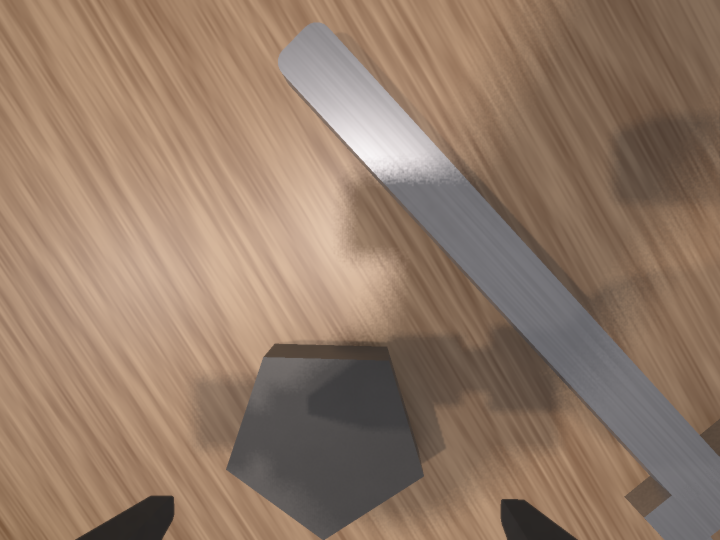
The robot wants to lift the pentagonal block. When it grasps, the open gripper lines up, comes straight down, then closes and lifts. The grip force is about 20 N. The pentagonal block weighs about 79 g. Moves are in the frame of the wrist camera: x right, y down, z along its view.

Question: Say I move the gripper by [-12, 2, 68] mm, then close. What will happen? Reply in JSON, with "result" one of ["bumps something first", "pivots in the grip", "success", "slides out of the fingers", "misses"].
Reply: {"result": "success"}

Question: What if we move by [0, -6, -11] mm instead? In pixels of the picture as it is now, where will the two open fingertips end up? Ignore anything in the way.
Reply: [156, 505] and [514, 509]
